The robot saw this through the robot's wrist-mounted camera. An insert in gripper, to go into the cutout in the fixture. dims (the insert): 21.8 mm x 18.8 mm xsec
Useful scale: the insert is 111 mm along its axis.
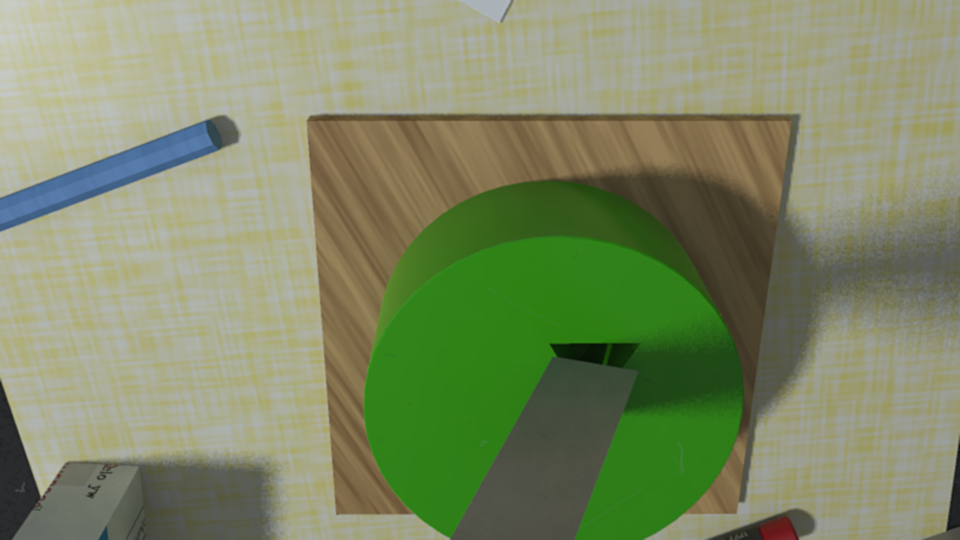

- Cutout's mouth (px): (593, 366)
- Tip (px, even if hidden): (594, 383)
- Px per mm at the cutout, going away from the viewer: 3.4
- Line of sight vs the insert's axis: 33 deg
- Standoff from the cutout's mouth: 4.6 mm
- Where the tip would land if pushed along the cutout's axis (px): (592, 374)
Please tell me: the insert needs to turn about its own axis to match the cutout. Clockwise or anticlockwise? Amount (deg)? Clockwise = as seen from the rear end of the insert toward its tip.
0 deg
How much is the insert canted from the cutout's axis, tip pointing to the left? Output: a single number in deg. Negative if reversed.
-19
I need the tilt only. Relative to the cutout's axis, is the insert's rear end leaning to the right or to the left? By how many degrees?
Left, 19 deg
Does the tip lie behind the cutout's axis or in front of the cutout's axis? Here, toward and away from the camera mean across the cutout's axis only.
Behind
